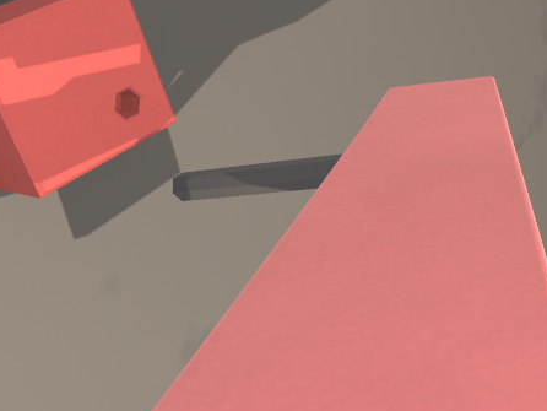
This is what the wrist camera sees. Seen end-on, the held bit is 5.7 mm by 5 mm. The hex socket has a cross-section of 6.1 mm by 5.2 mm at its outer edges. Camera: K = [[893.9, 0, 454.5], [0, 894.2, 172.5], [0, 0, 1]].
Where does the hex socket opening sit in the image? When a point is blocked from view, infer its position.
(129, 104)
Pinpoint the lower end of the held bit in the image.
(181, 187)
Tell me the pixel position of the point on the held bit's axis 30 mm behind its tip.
(298, 174)
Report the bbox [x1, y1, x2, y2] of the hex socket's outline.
[117, 89, 141, 118]
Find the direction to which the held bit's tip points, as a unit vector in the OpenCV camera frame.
[-0.86, 0.08, 0.50]
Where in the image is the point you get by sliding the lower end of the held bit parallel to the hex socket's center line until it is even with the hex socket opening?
(152, 182)
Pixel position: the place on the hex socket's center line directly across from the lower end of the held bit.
(158, 106)
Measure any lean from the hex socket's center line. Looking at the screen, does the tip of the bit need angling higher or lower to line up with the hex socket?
Higher
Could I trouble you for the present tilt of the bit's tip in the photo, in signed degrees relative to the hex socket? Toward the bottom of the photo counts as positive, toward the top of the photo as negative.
+11°
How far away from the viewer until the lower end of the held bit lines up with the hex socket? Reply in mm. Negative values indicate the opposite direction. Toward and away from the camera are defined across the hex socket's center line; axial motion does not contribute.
-8
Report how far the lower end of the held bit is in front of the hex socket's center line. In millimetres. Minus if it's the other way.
-8
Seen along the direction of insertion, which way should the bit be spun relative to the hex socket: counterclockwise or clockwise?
It should be spun counterclockwise.
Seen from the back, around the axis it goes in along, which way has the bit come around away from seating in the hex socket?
Clockwise
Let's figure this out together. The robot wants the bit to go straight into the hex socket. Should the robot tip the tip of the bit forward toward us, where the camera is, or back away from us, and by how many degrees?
Back away from us, 5 degrees.
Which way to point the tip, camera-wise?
Away from the camera.
